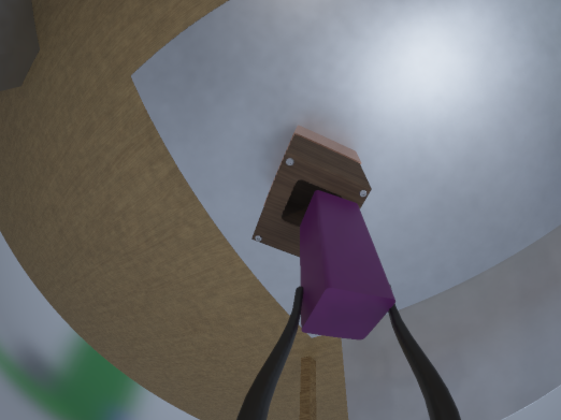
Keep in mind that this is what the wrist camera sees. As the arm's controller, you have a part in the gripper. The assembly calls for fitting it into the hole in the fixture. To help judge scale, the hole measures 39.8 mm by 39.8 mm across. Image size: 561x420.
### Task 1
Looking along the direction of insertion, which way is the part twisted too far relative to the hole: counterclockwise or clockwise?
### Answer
counterclockwise

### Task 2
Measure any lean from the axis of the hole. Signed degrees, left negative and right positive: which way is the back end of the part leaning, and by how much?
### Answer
+3.4°

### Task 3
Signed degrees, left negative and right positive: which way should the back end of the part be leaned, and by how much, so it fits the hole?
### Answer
-3.4°

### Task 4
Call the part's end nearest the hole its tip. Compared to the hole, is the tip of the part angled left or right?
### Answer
Left.

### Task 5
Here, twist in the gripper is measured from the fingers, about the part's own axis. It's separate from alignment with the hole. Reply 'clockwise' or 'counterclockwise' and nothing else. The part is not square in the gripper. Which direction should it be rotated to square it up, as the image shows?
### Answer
counterclockwise

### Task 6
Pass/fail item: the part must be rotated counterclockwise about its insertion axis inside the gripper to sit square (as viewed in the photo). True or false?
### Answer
True

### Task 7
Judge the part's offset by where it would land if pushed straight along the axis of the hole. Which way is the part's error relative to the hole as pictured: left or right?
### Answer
Right

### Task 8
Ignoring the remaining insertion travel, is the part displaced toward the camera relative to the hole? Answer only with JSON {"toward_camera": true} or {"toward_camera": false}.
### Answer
{"toward_camera": false}
